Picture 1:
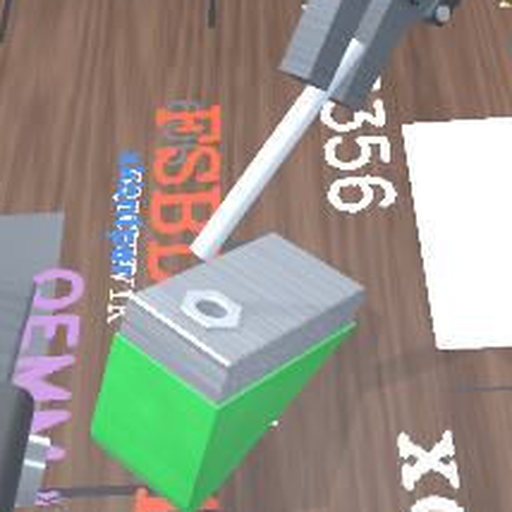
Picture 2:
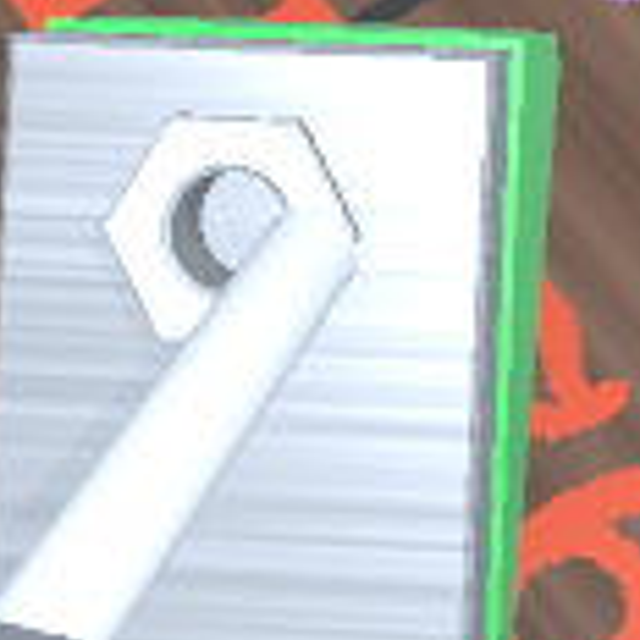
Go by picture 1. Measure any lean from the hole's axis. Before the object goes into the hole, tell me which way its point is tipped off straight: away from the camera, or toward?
Toward
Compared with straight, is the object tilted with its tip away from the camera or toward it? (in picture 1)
It's tilted with its tip toward the camera.
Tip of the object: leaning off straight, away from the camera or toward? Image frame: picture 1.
Toward
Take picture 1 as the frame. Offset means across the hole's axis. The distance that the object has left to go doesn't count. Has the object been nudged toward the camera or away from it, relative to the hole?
Away from it
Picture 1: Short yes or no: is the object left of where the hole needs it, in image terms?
Yes
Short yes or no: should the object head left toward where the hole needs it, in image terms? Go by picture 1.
No
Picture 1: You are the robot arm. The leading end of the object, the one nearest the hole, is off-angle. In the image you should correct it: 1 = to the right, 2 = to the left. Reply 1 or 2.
1
